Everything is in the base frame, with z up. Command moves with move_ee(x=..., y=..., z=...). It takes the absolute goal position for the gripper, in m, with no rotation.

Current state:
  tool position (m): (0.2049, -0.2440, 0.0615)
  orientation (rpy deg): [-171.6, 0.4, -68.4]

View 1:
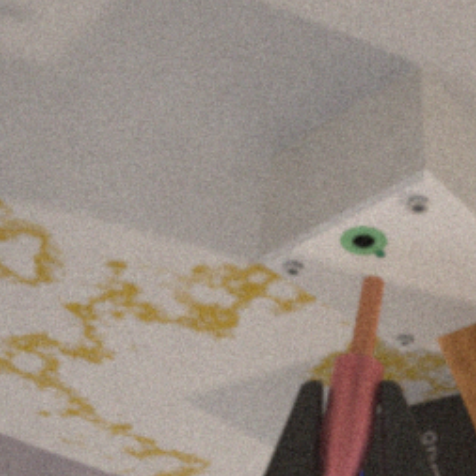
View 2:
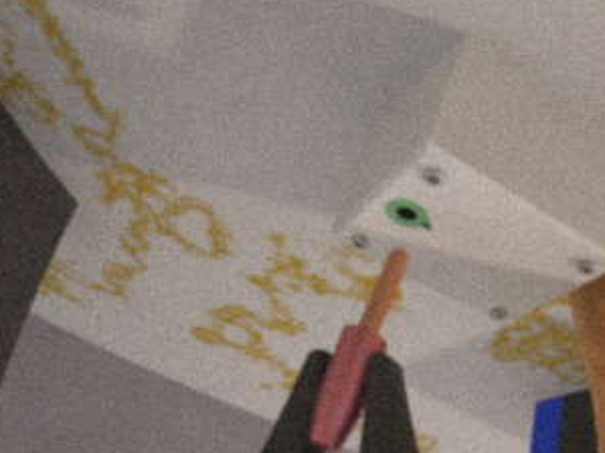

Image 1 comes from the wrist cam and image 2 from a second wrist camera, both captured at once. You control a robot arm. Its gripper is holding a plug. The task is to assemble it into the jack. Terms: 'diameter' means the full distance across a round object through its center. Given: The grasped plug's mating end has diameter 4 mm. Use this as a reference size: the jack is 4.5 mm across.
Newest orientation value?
[-171.6, 0.4, -68.4]

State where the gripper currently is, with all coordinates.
(0.2049, -0.2440, 0.0615)

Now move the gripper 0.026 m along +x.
move_ee(x=0.2309, y=-0.2440, z=0.0615)

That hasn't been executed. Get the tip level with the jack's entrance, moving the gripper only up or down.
move_ee(x=0.2049, y=-0.2440, z=0.0516)
